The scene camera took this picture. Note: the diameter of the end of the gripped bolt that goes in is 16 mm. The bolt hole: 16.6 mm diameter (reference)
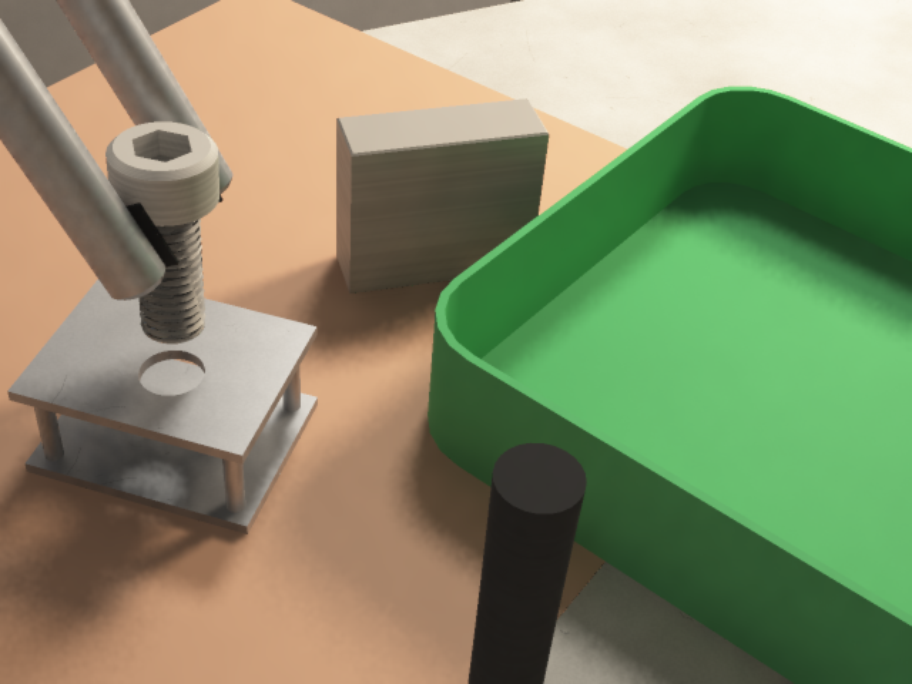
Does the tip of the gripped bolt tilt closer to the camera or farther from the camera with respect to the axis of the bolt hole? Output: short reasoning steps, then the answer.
If it were straight, the gripped bolt would be seen about 48° from end-on
It's seen about 52° from end-on
Its back end leans 52 - 48 = 4° farther from the camera, so its tip points closer to the camera
Answer: Closer
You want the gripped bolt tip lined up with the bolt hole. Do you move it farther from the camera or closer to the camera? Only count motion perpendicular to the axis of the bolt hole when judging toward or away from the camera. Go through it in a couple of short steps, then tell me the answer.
Tip at (173,325), bolt hole at (171,372)
Gap along the axis ≈ 13.2 mm
Pushed straight in, it lands at (177,364)
Its miss has a component of 7.7 px farther from the camera
Scale that way ≈ 2.69 px/mm
Offset = 7.7 / 2.69 = 2.9 mm
Answer: Closer
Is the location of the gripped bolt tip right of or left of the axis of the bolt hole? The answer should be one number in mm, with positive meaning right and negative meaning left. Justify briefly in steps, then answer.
Tip at (173,325), bolt hole at (171,372)
Gap along the axis ≈ 13.2 mm
Pushed straight in, it lands at (177,364)
Its miss has a component of 6.9 px right
Scale that way ≈ 4.0 px/mm
Offset = 6.9 / 4.0 = 1.7 mm
Answer: 1.7
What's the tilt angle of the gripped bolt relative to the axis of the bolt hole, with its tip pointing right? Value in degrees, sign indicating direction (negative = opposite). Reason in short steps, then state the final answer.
Tip at (173,325)
50 mm back along its center line: (162,152)
If it were straight, that would be at (154,159)
The difference has a component of 8.3 px right
At about 4.56 px/mm, that's 8.3 / 4.56 = 1.8 mm
Its back end leans asin(1.8 / 50) = 2° that way, so its tip points left
Answer: -2
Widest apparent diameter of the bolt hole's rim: 66 px
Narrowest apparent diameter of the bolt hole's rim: 45 px
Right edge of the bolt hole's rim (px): (204,368)
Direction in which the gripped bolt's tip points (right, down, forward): [-0.09, 0.78, 0.62]
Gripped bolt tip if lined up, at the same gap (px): (167,334)
